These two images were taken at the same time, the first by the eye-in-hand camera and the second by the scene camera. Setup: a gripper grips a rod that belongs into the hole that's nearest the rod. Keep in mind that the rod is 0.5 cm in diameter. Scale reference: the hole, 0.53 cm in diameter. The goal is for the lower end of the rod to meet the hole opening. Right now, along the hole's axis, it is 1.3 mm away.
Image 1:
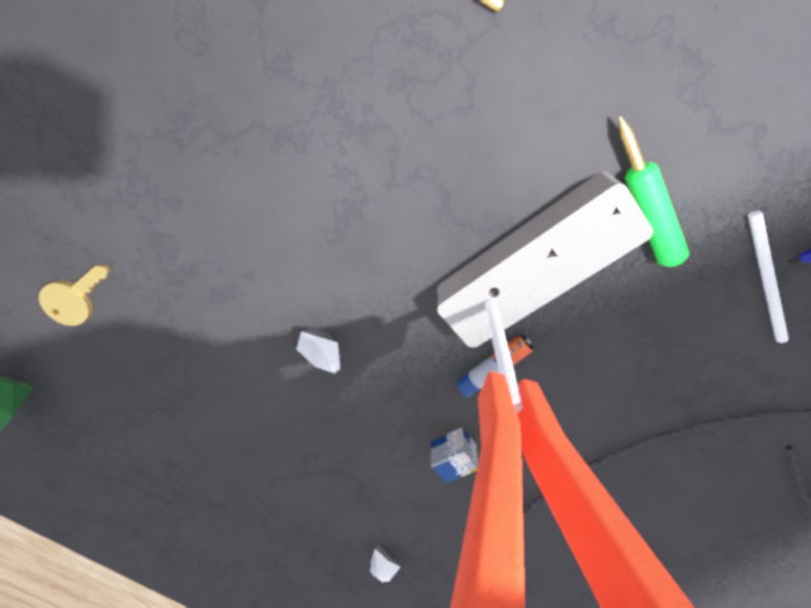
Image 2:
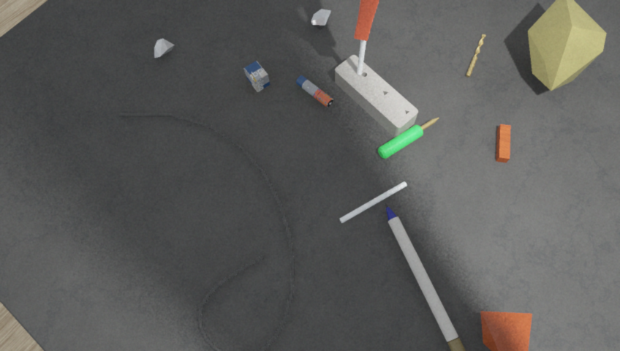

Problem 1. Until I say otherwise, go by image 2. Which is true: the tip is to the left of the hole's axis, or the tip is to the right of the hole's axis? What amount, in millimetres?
left, 5.4 mm

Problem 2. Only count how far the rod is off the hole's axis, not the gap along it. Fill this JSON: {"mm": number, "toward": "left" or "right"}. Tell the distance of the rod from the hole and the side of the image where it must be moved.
{"mm": 5.4, "toward": "right"}

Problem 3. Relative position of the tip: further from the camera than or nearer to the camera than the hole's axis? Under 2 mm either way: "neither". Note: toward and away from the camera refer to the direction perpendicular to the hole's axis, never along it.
neither

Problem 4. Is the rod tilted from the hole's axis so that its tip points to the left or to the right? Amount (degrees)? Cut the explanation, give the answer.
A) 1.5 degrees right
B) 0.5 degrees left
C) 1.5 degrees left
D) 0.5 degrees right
C

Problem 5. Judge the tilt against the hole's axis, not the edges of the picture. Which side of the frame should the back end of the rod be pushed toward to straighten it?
Left
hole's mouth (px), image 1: (494, 292)
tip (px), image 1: (490, 304)
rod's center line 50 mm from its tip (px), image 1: (505, 367)
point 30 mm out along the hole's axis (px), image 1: (502, 327)
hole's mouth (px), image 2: (364, 74)
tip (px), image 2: (359, 73)
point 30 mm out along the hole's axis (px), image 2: (366, 56)
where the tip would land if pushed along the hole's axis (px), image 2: (359, 73)
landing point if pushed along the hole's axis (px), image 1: (490, 303)

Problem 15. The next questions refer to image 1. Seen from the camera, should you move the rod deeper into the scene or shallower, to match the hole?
Shallower

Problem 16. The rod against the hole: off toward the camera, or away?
away
